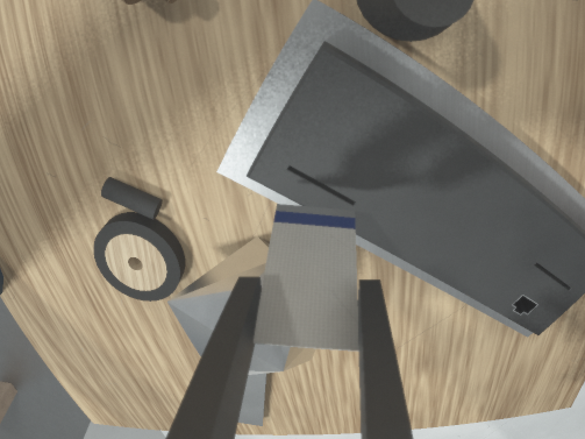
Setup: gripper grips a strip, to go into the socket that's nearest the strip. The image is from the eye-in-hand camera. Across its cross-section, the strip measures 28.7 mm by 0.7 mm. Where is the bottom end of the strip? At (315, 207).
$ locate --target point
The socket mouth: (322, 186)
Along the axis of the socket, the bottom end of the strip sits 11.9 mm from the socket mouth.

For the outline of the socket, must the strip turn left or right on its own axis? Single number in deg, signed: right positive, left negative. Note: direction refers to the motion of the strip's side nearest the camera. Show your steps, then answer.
Across its tip, its midline runs from (278, 204) to (353, 211)
Matched to the socket, that would run from (282, 192) to (347, 222)
So it's rolled about 25° left
Answer: 25
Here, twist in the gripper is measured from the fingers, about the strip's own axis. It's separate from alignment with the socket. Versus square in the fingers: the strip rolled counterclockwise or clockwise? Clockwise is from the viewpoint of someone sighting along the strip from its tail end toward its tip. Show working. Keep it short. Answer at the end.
Across its tip, its midline runs from (278, 204) to (353, 211)
Square in the fingers, that would run from (278, 207) to (353, 208)
So it's rolled about 6° clockwise
Answer: Clockwise
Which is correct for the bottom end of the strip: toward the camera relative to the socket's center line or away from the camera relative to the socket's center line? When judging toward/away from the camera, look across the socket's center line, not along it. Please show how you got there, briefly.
Tip at (315, 207), socket at (322, 186)
Gap along the axis ≈ 11.9 mm
Pushed straight in, it lands at (317, 193)
Its miss has a component of 7.7 px away from the camera
Scale that way ≈ 2.31 px/mm
Offset = 7.7 / 2.31 = 3.3 mm
Answer: Away
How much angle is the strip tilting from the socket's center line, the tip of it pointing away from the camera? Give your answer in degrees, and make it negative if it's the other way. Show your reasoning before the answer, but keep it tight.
If it were straight, the strip would be seen about 29° from end-on
It's seen about 39° from end-on
Its tail end leans 39 - 29 = 10° away from the camera, so its tip points toward the camera
Answer: -10
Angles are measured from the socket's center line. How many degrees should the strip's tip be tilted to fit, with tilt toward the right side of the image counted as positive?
2°
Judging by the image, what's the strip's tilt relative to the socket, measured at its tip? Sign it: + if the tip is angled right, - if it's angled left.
-2°
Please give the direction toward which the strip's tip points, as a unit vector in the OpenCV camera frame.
[0.00, -0.73, 0.69]
